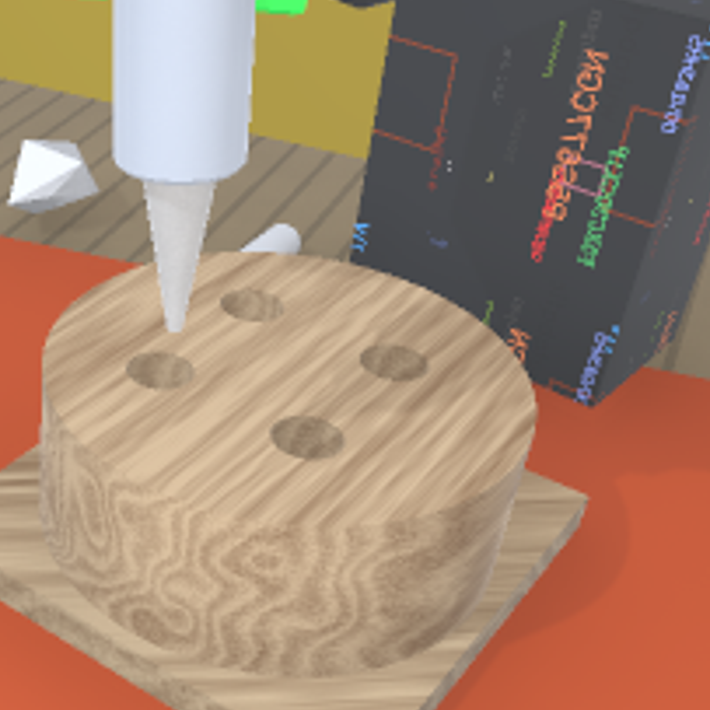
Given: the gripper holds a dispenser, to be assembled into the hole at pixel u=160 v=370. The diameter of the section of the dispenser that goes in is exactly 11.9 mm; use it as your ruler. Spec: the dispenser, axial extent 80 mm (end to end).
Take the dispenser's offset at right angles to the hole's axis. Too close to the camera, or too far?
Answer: Too close.
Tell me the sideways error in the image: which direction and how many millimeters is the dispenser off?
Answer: Right, 1.9 mm
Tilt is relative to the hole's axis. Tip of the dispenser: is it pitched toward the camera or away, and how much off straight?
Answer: Toward, 4°
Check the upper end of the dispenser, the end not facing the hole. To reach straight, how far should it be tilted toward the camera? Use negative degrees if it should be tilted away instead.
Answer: 4°
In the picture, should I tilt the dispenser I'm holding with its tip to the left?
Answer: Yes
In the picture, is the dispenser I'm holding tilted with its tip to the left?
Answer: No
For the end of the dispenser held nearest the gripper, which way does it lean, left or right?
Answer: left
